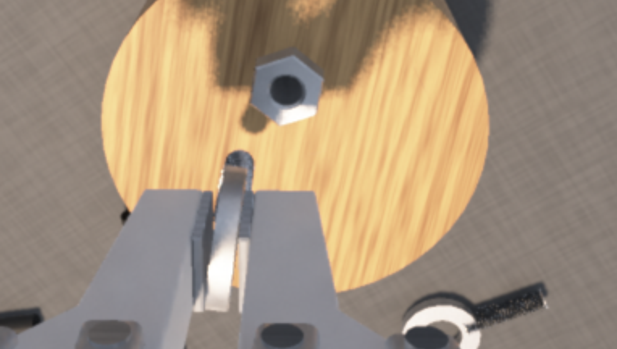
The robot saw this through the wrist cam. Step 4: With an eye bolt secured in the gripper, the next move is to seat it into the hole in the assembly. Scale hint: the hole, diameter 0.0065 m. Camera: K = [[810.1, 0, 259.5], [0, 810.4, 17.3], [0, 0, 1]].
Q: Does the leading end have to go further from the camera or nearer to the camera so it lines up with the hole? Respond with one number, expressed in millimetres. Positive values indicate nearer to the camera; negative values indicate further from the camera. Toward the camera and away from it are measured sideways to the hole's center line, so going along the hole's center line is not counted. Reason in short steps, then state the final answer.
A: Leading end at (239, 163), hole at (286, 92)
Gap along the axis ≈ 6.3 mm
Pushed straight in, it lands at (242, 147)
Its miss has a component of 59.2 px further from the camera
Scale that way ≈ 4.48 px/mm
Offset = 59.2 / 4.48 = 13.2 mm
=> +13.2

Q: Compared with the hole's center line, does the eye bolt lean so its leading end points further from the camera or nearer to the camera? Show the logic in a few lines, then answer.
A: If it were straight, the eye bolt would be seen about 30° from end-on
It's seen about 22° from end-on
Its back end leans 30 - 22 = 8° nearer to the camera, so its leading end points further from the camera
=> Further

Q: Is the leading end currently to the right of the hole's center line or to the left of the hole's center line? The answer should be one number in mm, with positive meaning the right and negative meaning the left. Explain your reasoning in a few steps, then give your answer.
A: Leading end at (239, 163), hole at (286, 92)
Gap along the axis ≈ 6.3 mm
Pushed straight in, it lands at (242, 147)
Its miss has a component of 38.5 px to the left
Scale that way ≈ 5.0 px/mm
Offset = 38.5 / 5.0 = 7.7 mm
=> -7.7

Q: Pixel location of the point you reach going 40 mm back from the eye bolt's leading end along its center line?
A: (222, 265)

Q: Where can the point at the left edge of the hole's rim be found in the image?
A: (269, 90)

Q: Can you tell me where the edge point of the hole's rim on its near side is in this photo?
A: (287, 77)

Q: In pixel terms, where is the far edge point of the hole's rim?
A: (284, 107)

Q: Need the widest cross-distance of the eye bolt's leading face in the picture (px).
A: 30 px

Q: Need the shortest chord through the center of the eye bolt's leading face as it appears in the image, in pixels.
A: 27 px

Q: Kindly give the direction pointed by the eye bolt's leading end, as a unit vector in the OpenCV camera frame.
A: [0.04, -0.20, 0.98]

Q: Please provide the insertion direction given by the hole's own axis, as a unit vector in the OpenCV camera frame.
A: [0.05, -0.34, 0.94]

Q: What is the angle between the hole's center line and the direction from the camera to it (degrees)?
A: 25°
